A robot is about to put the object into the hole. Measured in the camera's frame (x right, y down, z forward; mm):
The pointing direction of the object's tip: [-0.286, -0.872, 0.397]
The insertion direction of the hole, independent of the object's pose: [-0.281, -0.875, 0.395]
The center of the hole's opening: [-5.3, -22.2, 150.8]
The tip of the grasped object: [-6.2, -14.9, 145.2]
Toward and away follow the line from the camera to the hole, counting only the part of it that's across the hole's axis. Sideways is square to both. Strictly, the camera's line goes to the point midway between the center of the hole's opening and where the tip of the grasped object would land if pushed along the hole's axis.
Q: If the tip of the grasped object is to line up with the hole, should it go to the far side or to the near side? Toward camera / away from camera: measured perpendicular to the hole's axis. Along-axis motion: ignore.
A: Far side
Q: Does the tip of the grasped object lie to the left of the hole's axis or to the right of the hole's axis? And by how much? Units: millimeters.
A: Left, 3 mm
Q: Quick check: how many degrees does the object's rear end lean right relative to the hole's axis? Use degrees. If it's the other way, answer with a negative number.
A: 0
